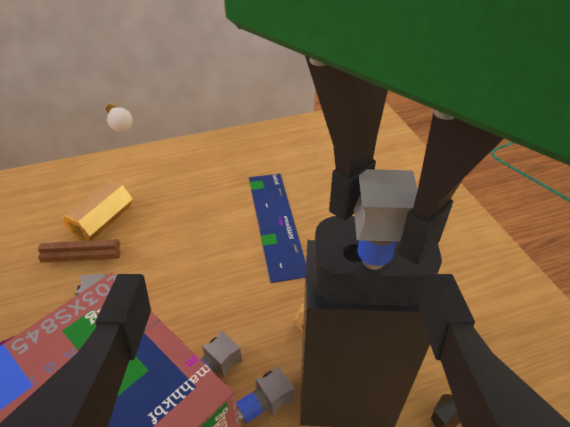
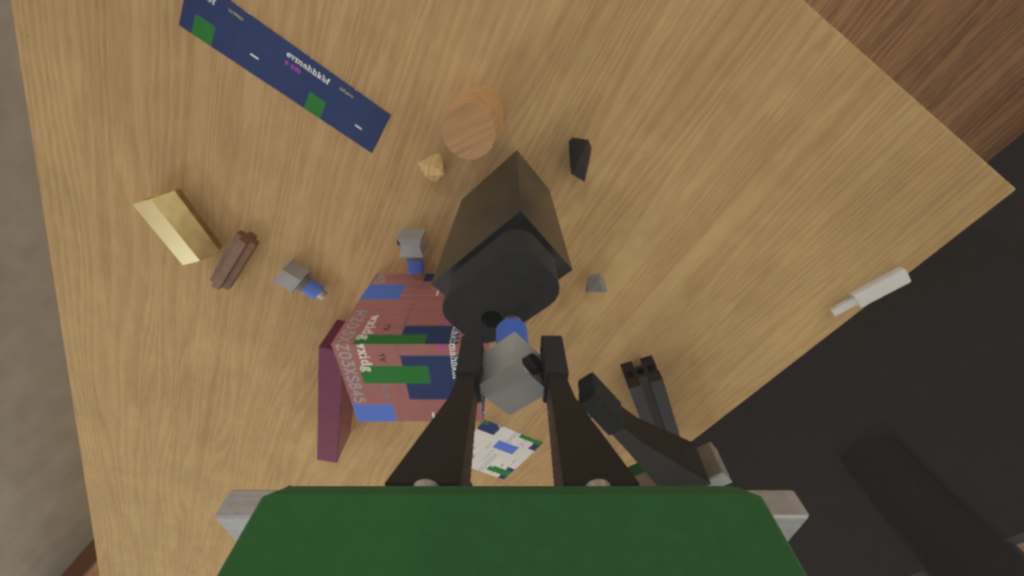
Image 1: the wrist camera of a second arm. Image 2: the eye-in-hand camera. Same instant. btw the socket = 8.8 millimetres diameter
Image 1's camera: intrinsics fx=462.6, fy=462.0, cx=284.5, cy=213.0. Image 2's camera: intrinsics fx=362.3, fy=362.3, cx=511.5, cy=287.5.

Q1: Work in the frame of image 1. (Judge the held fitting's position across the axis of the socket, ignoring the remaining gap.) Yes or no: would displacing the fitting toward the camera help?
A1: No

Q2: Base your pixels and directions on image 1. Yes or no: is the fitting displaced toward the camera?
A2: Yes

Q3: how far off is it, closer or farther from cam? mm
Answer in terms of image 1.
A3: closer, 4 mm

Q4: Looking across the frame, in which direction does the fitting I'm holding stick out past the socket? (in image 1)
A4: To the right.

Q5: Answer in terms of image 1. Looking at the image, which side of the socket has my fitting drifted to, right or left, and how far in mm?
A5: Right, 7 mm

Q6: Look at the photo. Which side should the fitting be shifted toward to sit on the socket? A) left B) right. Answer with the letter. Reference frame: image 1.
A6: A
